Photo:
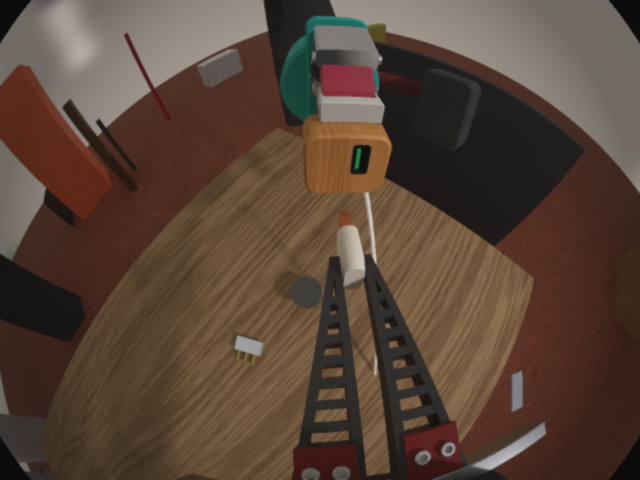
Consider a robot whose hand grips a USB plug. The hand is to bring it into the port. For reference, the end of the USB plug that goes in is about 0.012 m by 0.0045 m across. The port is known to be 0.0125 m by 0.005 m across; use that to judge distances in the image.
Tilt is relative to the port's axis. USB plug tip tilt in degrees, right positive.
-3
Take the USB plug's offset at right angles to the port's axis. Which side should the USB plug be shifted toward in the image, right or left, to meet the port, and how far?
Right, 12 mm
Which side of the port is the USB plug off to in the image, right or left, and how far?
Left, 12 mm
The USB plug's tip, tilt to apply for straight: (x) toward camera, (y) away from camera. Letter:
x
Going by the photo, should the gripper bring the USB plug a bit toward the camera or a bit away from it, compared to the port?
A bit toward the camera, 29 mm.
